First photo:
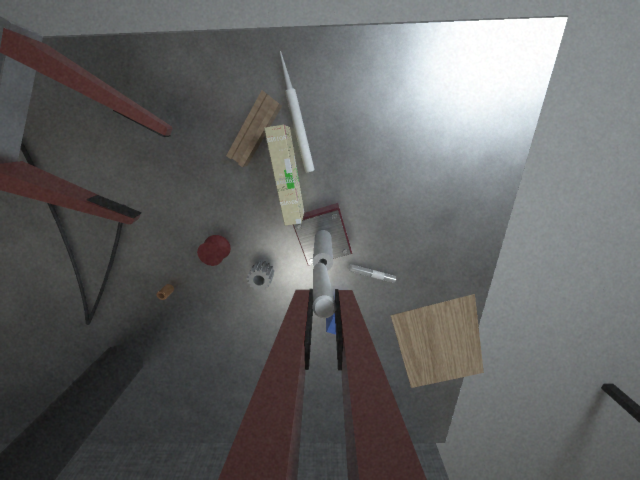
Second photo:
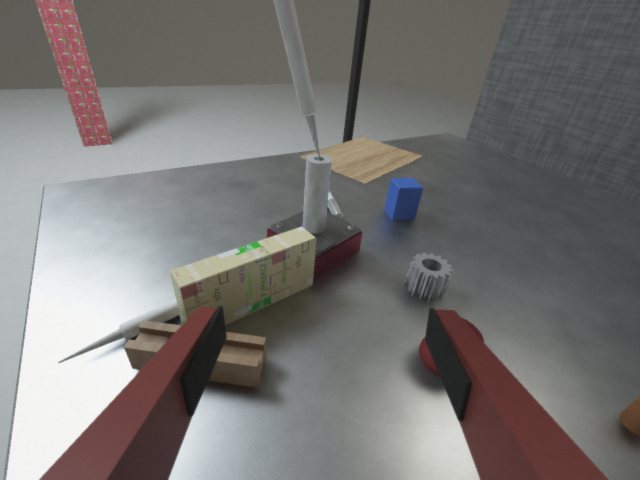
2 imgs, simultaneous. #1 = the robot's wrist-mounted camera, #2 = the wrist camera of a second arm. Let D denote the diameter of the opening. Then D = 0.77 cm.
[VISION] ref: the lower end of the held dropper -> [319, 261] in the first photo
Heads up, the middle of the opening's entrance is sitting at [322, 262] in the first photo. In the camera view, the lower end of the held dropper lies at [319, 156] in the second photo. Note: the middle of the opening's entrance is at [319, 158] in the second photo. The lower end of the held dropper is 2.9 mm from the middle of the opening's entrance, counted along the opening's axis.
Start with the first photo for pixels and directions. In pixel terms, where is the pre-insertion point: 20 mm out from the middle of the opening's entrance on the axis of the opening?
[322, 273]

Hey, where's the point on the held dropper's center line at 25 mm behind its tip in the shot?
[319, 267]

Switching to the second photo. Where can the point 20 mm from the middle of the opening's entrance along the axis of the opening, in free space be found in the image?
[321, 130]

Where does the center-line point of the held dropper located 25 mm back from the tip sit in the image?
[311, 122]

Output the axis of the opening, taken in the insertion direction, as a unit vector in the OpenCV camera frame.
[-0.08, 0.82, 0.56]

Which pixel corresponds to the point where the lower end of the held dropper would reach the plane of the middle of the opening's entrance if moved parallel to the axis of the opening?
[319, 160]

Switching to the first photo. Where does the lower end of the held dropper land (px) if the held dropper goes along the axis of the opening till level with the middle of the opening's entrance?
[319, 260]

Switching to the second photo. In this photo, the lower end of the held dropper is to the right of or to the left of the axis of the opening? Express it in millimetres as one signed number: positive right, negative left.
0.0

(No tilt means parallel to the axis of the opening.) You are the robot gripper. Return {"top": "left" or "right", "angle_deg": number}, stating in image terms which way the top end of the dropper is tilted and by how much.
{"top": "left", "angle_deg": 16}

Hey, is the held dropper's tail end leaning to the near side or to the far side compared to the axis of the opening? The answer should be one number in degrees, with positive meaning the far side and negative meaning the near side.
-7

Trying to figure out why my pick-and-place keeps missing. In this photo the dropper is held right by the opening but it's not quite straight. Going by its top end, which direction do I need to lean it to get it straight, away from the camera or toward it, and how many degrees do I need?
Away from the camera, 7°

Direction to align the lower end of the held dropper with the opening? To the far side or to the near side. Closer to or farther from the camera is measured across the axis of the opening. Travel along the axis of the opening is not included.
far side

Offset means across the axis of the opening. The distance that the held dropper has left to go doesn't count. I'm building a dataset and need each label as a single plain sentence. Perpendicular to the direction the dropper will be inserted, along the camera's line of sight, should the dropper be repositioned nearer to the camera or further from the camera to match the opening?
It should be repositioned further from the camera.

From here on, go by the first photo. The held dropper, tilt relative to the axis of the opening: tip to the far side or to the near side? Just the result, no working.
far side

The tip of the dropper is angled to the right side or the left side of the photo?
It is angled to the left side.

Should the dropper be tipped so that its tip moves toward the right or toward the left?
Its tip should move toward the right.
